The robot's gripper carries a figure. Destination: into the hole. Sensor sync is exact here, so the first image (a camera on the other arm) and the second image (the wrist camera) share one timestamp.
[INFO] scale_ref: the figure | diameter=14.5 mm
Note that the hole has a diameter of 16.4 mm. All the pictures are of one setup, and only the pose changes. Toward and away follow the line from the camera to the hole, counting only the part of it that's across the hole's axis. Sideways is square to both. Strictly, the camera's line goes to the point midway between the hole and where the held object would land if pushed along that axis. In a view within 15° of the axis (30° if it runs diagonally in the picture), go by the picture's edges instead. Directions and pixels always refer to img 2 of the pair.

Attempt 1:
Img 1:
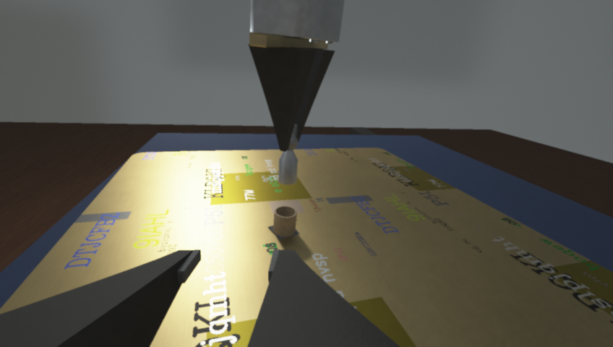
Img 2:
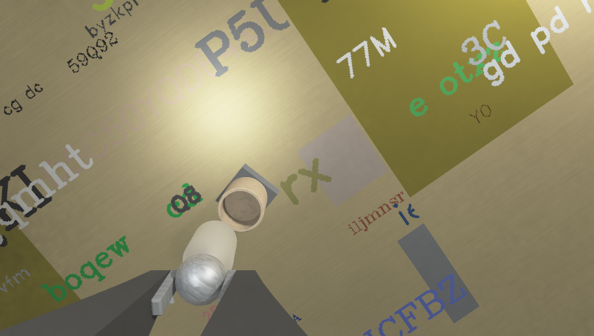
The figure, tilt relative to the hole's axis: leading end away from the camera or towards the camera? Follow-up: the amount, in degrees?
Away, 6°

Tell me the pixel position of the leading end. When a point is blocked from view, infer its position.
(215, 241)

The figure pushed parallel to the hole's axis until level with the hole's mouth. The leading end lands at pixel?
(229, 212)

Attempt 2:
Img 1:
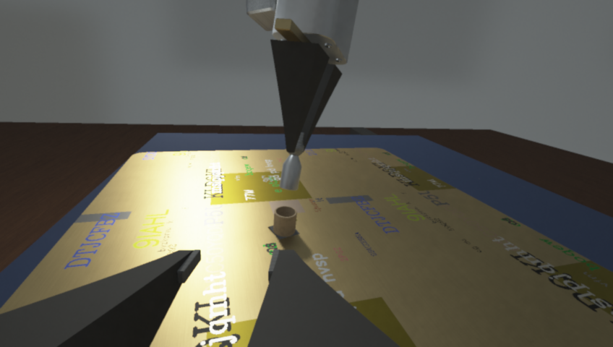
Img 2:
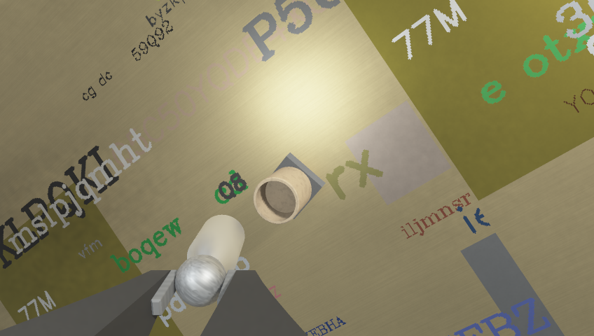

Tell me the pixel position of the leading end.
(223, 234)

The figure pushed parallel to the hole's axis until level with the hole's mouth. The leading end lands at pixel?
(254, 209)

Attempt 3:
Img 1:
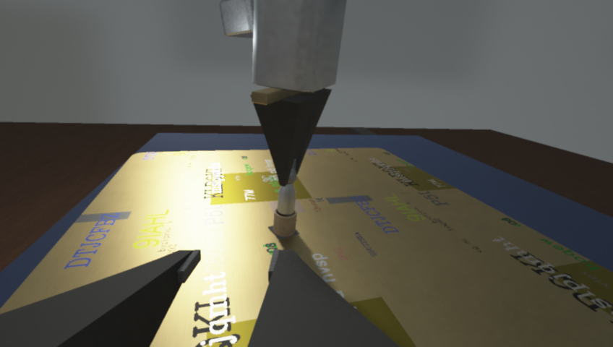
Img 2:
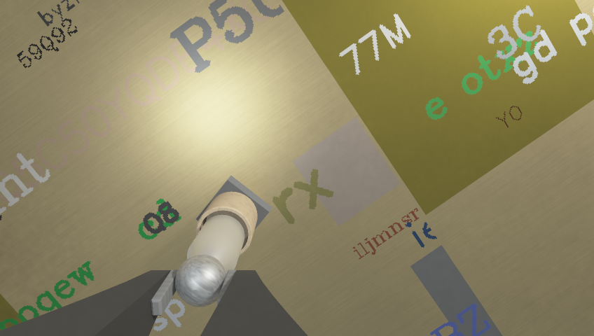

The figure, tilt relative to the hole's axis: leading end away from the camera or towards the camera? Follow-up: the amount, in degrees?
0°

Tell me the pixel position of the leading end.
(223, 234)

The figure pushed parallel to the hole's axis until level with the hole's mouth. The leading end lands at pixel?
(223, 233)

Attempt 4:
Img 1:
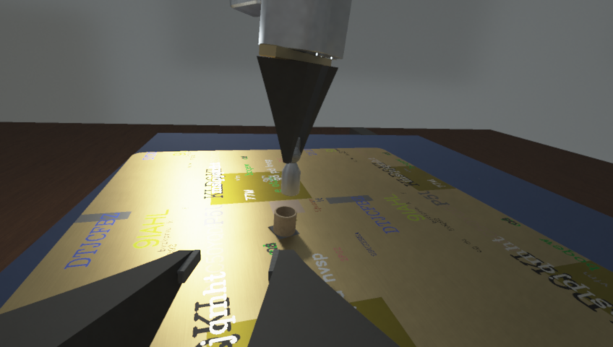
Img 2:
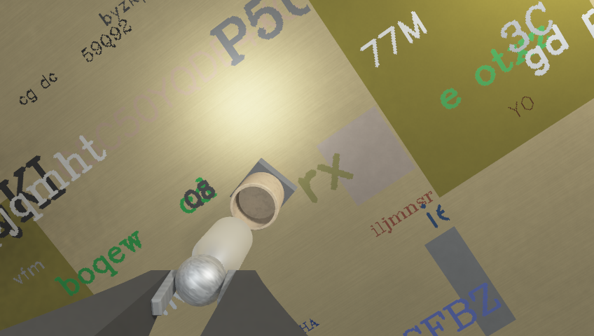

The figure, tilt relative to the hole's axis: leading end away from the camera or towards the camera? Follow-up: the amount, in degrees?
Away, 1°

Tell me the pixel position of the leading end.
(231, 237)

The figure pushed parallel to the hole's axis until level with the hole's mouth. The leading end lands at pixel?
(244, 216)

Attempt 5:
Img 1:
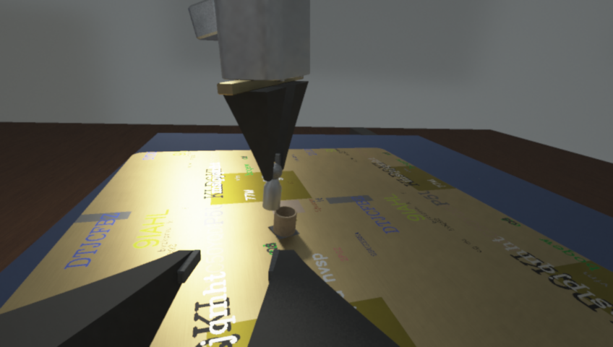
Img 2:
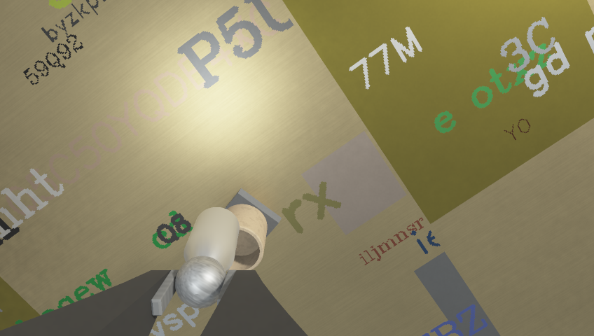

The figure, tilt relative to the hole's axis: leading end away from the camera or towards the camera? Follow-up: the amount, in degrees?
Away, 1°

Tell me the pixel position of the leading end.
(217, 226)

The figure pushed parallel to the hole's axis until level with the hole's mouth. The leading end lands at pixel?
(219, 221)
